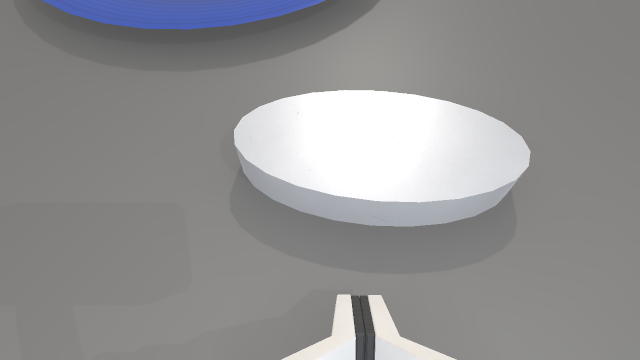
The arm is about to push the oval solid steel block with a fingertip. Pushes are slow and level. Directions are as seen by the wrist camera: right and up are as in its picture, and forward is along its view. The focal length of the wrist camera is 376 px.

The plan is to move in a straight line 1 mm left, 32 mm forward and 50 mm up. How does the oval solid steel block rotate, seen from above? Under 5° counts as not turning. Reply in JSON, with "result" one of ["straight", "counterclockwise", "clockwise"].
{"result": "clockwise"}

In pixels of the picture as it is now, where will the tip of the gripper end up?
[346, 165]
